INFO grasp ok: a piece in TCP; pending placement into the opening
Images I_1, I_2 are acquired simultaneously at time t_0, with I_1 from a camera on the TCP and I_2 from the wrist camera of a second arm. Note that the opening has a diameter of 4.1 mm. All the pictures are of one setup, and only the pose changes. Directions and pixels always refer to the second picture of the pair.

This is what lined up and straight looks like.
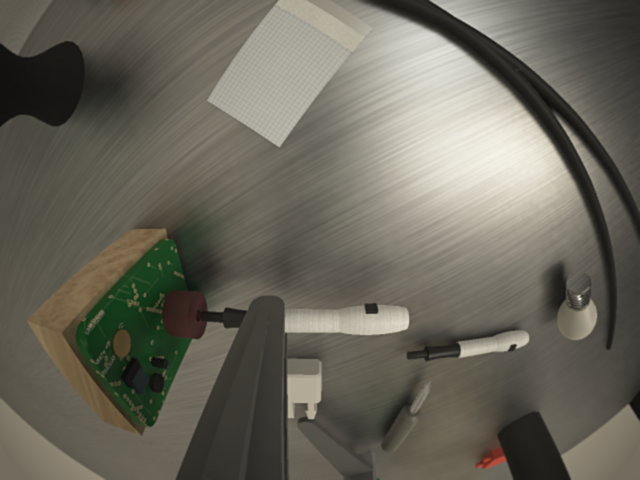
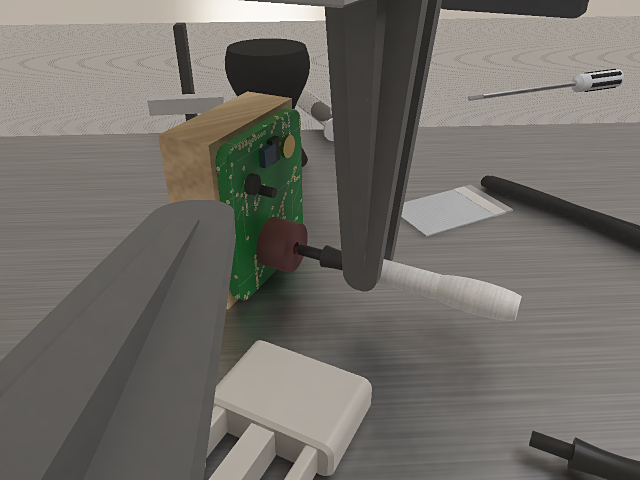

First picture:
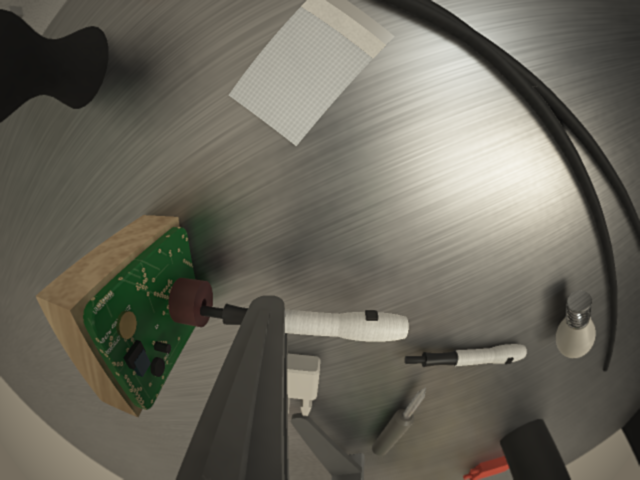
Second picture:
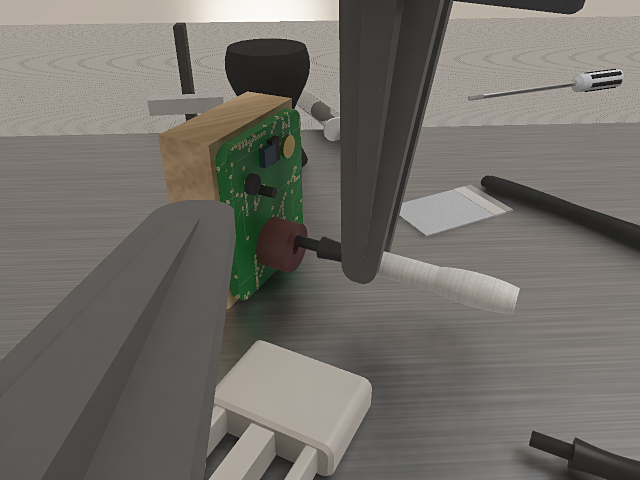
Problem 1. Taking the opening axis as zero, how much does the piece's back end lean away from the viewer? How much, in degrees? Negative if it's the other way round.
0
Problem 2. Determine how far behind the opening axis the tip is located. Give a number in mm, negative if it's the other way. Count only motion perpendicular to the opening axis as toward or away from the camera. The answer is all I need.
-2.0
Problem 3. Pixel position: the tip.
(296,240)
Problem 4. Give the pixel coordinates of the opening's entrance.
(295,248)

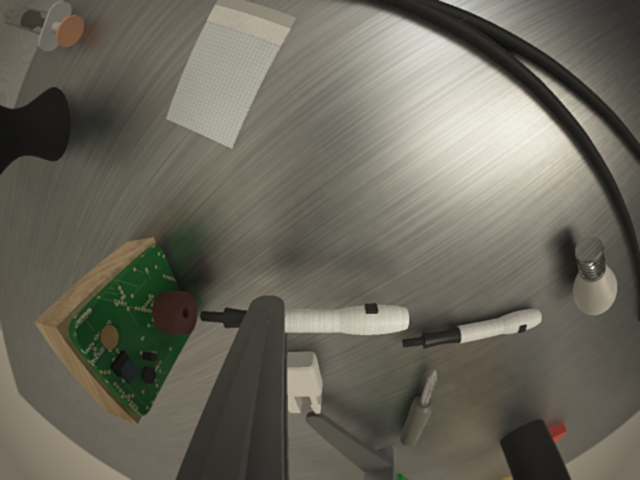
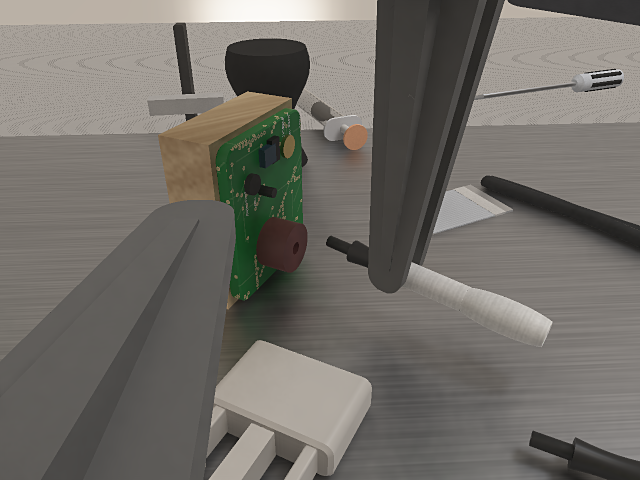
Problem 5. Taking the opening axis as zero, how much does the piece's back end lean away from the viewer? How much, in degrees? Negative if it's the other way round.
-5
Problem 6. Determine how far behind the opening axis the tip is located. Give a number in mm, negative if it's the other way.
-0.6
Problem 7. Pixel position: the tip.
(329,240)
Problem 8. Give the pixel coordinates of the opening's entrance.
(295,248)

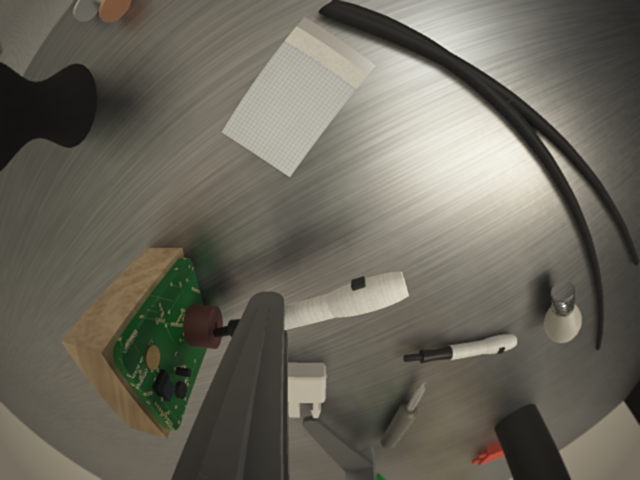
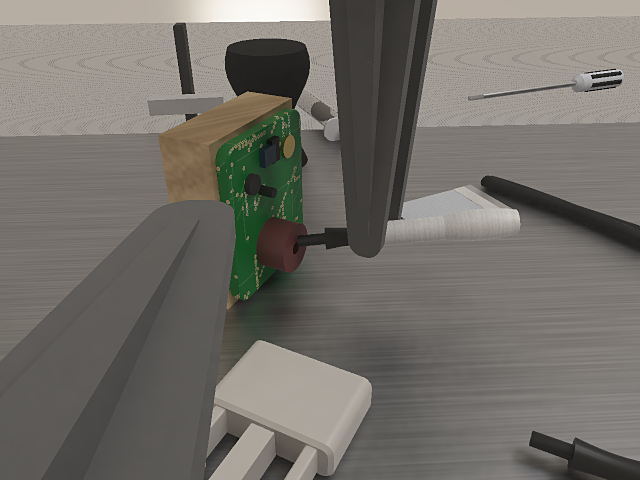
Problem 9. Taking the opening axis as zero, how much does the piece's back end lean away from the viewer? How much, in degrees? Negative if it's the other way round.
16
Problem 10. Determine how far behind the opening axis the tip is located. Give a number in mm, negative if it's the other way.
-1.7
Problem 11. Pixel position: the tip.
(298,241)
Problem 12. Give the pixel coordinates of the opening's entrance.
(295,248)

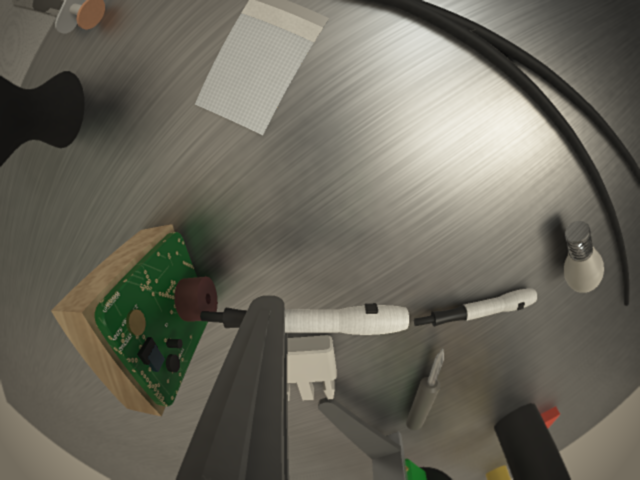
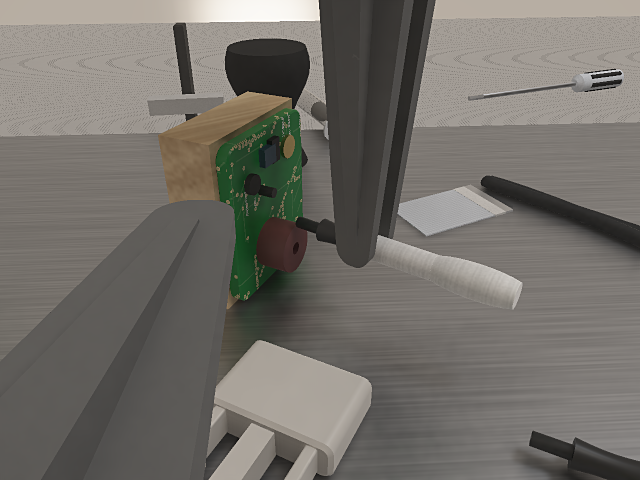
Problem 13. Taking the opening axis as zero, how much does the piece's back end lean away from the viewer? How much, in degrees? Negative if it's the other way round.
-6
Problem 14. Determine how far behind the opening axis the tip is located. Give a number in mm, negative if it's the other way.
-5.7
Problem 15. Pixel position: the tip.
(298,221)
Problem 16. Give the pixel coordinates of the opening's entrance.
(295,248)

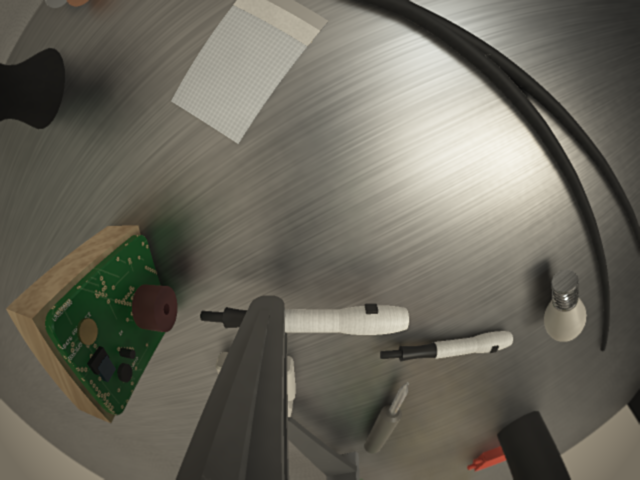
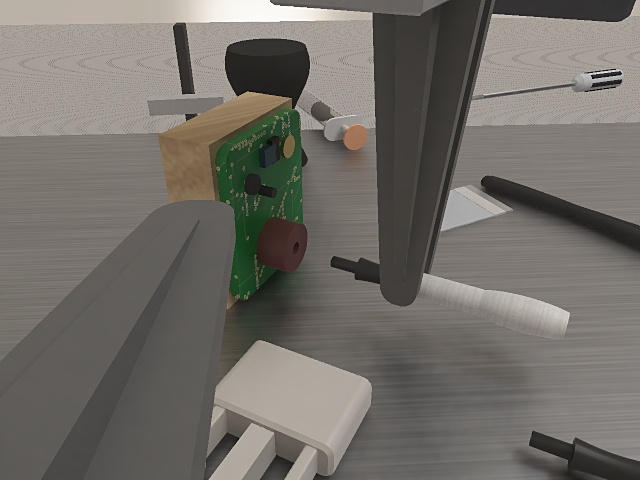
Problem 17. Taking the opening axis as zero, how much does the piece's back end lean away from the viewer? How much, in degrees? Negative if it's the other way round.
0
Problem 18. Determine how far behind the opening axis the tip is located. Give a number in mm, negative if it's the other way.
-1.2
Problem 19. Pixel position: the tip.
(332,261)
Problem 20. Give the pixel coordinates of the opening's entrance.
(295,248)
